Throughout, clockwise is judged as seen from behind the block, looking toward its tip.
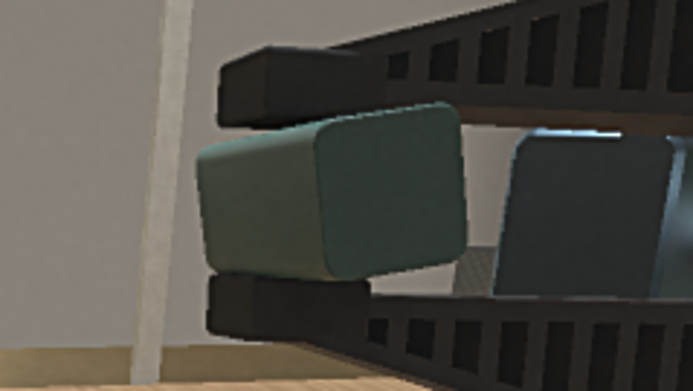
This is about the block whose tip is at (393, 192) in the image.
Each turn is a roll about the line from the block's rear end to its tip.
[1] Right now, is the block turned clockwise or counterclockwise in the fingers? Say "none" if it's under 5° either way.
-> clockwise

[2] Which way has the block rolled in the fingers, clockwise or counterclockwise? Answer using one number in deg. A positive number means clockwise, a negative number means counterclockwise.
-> 10
